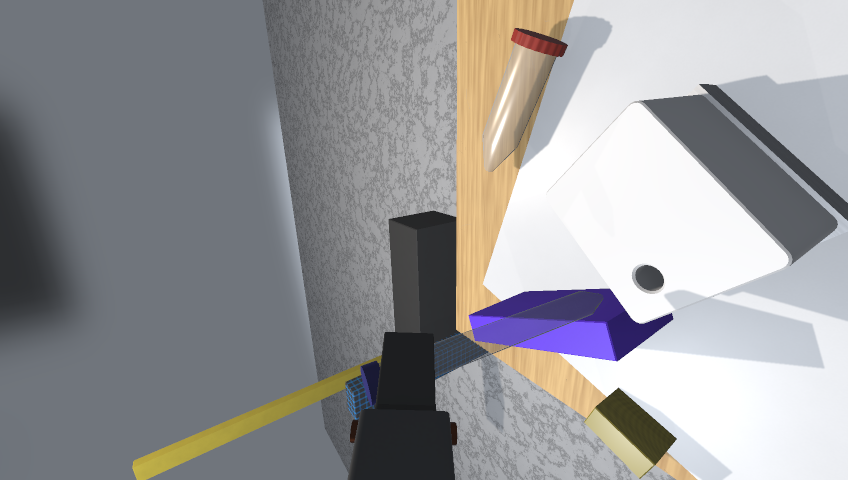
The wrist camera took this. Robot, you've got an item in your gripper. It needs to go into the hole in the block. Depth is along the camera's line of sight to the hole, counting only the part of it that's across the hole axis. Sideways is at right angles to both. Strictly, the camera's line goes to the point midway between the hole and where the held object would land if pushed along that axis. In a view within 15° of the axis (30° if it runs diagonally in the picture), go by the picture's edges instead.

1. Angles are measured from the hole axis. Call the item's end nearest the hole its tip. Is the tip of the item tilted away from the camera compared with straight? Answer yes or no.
no
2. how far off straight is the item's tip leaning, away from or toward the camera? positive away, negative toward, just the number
-5.2°
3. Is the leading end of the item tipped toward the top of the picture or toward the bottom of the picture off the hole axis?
down
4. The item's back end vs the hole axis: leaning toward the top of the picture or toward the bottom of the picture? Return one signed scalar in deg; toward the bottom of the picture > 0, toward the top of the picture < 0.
-5.3
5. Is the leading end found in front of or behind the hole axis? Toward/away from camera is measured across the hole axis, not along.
behind
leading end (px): [600, 296]
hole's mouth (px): [647, 278]
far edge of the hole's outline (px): [637, 284]
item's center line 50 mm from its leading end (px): [504, 333]
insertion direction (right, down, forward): [0.85, -0.25, 0.47]
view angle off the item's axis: 46.1°
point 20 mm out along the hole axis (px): [620, 293]
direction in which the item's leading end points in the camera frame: [0.91, -0.22, 0.36]
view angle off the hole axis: 34.1°
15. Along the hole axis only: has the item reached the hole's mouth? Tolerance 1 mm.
no
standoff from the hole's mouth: 20.3 mm
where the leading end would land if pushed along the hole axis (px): [628, 282]
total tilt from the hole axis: 7.4°
